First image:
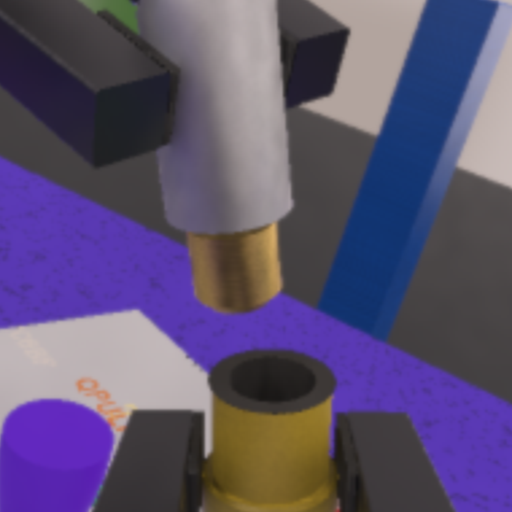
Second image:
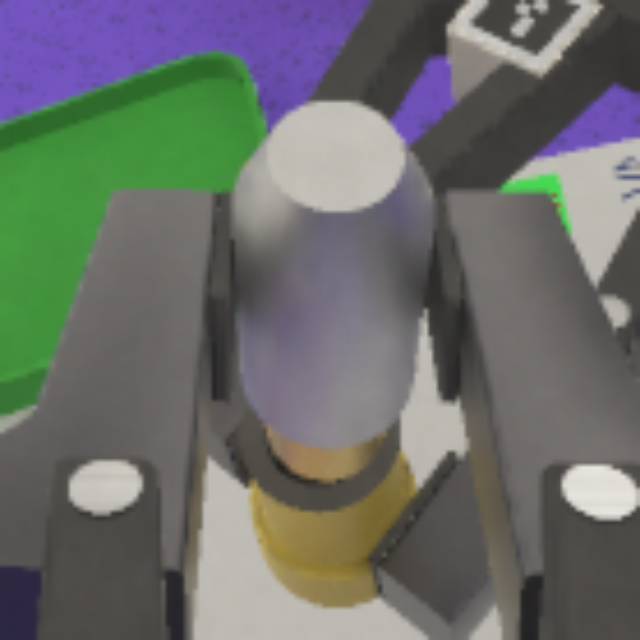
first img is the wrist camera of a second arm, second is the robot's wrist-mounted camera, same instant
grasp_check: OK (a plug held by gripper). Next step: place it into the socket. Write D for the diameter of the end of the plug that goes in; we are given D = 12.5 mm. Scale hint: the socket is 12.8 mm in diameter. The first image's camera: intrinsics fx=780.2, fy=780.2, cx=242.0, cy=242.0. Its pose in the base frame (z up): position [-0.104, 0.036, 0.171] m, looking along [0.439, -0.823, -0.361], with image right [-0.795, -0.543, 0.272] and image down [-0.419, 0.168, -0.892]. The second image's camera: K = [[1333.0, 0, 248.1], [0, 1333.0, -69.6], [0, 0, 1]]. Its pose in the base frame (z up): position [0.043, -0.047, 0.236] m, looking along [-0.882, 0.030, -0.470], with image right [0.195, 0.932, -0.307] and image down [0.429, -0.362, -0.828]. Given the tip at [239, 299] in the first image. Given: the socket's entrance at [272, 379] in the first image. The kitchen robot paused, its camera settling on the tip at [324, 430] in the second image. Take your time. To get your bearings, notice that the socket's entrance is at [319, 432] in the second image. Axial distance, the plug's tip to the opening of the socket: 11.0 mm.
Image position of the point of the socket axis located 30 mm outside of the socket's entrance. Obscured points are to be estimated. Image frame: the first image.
[276, 178]

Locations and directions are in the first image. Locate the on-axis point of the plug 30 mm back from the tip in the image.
[215, 93]

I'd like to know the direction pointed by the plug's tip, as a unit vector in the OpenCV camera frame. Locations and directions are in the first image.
[0.10, 0.91, 0.39]

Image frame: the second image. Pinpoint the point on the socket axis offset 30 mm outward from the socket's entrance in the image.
[289, 284]

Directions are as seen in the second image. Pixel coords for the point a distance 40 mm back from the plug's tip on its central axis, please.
[333, 210]

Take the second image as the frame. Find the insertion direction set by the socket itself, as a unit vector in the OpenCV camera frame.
[0.14, 0.74, 0.66]

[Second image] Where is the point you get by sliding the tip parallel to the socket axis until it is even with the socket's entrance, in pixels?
[334, 479]

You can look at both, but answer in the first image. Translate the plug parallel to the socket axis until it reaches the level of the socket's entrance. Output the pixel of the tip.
[238, 367]

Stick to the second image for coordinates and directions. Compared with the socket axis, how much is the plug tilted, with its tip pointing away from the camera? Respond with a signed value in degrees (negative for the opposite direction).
2.7

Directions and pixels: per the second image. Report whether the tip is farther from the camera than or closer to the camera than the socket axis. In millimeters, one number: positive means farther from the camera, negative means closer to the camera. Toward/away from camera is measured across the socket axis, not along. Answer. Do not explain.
-5.8

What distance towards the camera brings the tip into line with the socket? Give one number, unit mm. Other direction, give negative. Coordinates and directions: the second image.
-5.8

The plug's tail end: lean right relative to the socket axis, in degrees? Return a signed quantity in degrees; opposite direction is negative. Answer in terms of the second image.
6.3

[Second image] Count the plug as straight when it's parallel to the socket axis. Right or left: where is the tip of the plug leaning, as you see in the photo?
left

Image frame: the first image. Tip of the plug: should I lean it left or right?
Left.

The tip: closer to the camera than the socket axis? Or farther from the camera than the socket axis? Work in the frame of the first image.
Farther
